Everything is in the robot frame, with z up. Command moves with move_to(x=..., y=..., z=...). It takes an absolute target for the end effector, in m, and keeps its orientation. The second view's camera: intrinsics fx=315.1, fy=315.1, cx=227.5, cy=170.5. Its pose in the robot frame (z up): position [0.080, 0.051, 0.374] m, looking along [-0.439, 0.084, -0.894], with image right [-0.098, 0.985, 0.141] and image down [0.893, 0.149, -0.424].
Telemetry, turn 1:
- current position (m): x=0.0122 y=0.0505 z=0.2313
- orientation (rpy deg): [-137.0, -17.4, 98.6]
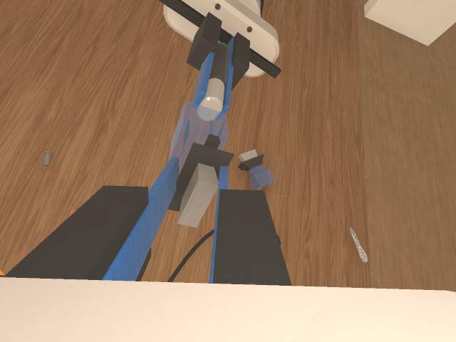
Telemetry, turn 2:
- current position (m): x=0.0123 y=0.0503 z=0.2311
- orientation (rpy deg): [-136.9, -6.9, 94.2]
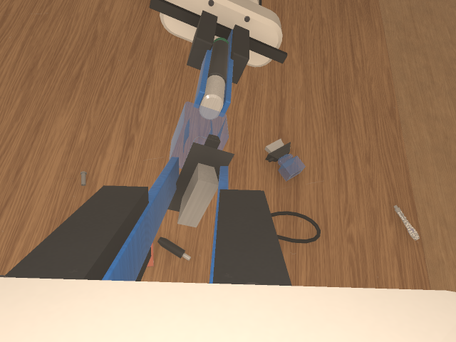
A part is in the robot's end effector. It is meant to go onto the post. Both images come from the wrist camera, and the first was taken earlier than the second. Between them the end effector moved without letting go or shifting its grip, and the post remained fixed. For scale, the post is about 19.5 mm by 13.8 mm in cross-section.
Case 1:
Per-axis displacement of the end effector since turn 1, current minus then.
x=0.0001 y=-0.0002 z=-0.0002

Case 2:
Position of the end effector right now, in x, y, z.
x=0.0123 y=0.0503 z=0.2311
